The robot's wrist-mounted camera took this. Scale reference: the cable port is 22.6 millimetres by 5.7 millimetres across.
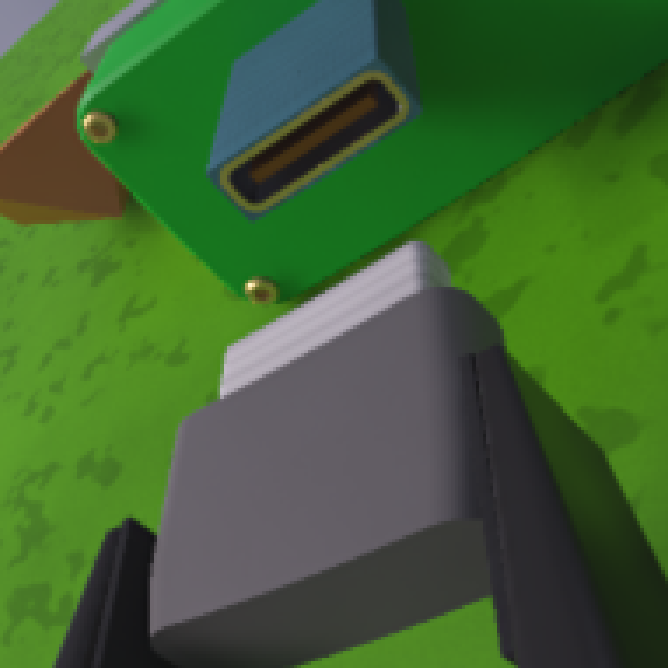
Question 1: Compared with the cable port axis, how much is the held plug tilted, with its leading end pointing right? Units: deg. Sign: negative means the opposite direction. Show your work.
Leading end at [334, 314]
30 mm back along its center line: [330, 597]
If it were straight, that would be at [331, 598]
The difference has a component of 0.4 px left
At about 15.45 px/mm, that's 0.4 / 15.45 = 0.0 mm
Its rear end leans asin(0.0 / 30) = 0° that way
Answer: 0
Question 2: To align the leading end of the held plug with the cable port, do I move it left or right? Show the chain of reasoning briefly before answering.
Leading end at [334, 314], cable port at [312, 144]
Gap along the axis ≈ 30.4 mm
Pushed straight in, it lands at [336, 145]
Its miss has a component of 24.8 px right
Scale that way ≈ 8.59 px/mm
Offset = 24.8 / 8.59 = 2.9 mm
Answer: Left
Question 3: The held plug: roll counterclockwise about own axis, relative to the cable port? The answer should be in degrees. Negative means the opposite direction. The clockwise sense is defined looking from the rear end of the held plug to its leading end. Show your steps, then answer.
Across its leading end, its midline runs from [239, 367] to [438, 254]
Matched to the cable port, that would run from [239, 367] to [438, 254]
So it's rolled about 0°
Answer: 0
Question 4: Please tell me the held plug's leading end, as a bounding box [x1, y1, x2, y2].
[227, 239, 449, 379]
